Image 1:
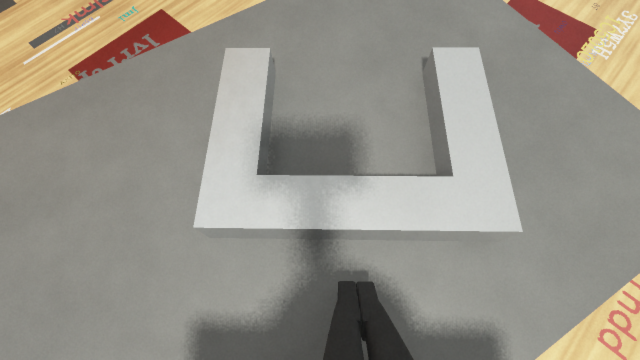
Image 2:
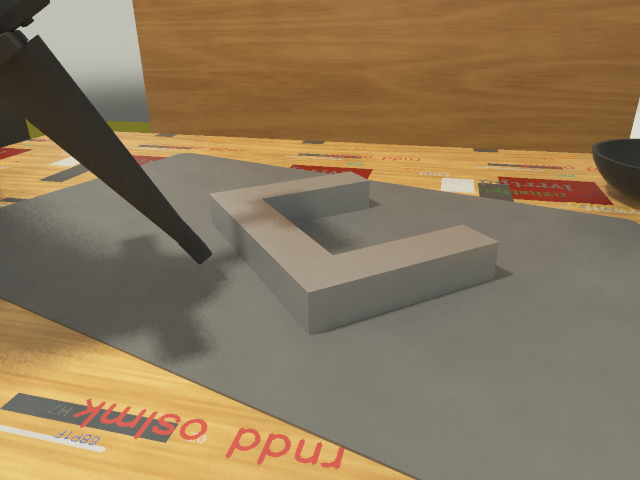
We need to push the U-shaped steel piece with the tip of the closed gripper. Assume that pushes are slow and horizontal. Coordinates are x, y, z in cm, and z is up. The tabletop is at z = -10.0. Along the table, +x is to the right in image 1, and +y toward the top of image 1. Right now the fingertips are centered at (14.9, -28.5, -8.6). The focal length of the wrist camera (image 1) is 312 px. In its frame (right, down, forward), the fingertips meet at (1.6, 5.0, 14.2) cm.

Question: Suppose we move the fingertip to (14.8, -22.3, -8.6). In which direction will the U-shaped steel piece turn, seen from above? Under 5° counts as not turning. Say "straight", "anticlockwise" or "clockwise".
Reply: straight

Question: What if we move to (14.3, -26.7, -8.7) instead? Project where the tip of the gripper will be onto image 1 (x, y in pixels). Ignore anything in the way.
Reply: (339, 250)
